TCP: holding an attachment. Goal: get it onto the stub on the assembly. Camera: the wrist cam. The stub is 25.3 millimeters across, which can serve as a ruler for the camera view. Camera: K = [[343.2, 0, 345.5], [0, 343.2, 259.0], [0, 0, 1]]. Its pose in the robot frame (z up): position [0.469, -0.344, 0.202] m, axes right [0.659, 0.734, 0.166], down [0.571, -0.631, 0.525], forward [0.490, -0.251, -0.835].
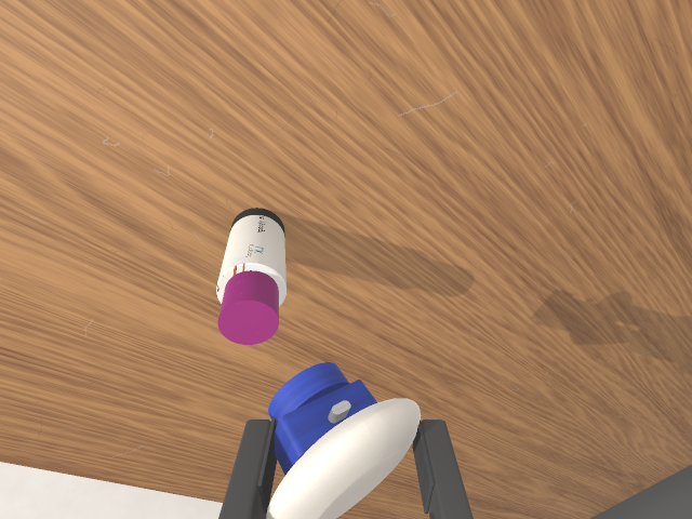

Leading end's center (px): (304, 390)
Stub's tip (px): (248, 323)
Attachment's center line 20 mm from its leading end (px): (334, 437)
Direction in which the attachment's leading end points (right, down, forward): [-0.56, -0.59, 0.58]
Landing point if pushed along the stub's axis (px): (300, 331)

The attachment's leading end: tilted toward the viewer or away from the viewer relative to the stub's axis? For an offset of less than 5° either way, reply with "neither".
Toward

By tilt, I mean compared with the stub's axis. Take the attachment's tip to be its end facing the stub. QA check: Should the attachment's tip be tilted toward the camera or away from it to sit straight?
The tip should be tilted 9° away from the camera.

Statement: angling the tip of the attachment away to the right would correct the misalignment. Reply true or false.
true

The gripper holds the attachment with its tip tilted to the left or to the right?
The tip is tilted to the left.

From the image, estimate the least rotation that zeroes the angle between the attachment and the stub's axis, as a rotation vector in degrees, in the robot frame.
[11, -25, 0]

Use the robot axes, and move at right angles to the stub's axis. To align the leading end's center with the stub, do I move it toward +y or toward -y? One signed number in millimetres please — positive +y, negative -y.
-10.8

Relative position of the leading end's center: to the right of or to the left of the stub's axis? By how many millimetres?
22.1 mm right

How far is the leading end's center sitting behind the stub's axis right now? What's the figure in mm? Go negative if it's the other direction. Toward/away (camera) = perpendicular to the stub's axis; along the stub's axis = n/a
5.2

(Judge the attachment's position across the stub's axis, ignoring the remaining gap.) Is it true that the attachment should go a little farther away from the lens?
No

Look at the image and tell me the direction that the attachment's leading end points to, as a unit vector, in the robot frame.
[-0.42, -0.19, -0.89]
